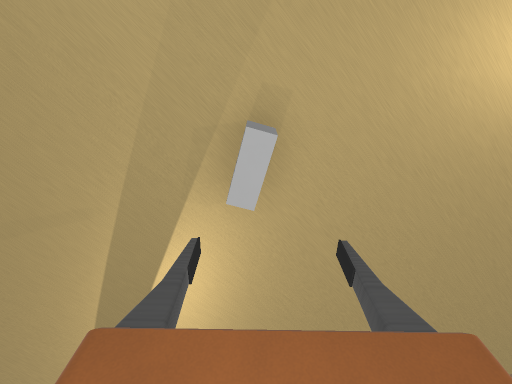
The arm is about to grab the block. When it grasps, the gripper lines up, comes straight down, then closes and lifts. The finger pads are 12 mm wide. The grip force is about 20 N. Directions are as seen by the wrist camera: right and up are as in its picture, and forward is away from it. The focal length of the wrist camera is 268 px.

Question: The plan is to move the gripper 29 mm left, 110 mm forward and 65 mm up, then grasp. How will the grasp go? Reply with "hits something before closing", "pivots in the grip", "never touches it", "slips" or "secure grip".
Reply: secure grip

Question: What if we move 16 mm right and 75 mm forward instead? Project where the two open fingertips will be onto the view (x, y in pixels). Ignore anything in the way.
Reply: (236, 228) and (330, 229)

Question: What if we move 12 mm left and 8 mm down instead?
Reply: (180, 257) and (317, 259)

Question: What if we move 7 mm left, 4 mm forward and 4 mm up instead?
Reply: (189, 236) and (323, 239)

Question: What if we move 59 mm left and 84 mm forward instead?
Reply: (155, 227) and (245, 228)

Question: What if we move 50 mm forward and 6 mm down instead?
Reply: (213, 240) and (318, 242)

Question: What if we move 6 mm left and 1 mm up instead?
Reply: (190, 242) and (326, 245)

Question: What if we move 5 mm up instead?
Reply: (200, 237) and (337, 239)

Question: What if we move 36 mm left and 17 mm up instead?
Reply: (141, 216) and (277, 219)
